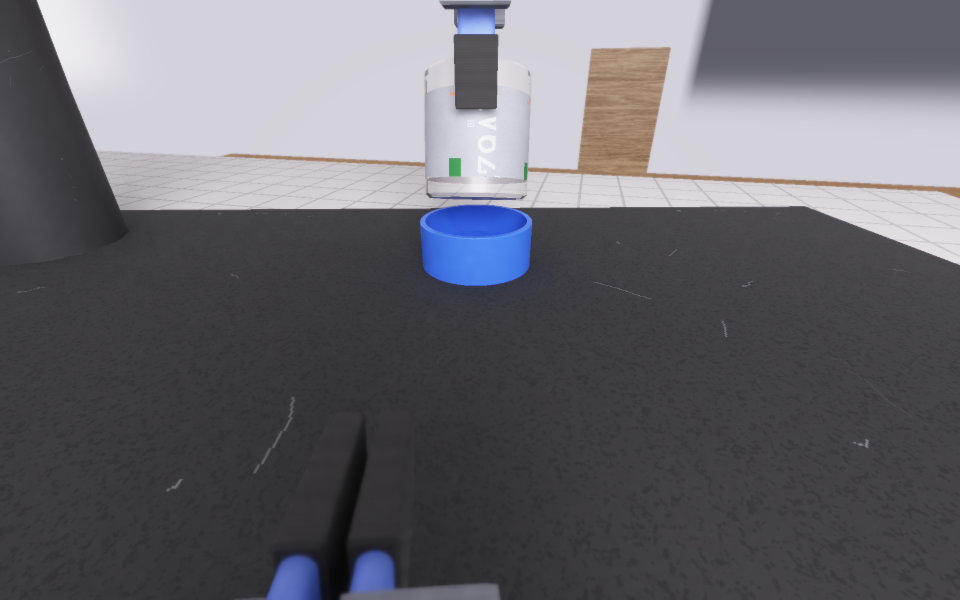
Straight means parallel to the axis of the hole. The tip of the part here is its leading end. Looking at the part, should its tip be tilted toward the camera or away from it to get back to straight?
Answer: away
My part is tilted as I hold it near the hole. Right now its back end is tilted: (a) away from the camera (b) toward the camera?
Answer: a
